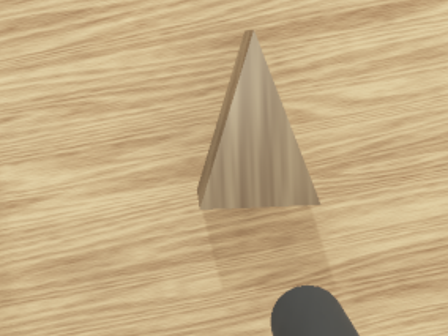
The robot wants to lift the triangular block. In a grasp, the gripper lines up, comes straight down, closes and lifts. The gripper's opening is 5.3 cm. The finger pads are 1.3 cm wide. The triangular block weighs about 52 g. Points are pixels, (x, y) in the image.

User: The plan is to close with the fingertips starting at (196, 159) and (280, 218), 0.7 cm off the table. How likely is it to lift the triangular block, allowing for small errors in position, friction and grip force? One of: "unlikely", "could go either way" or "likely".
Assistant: could go either way
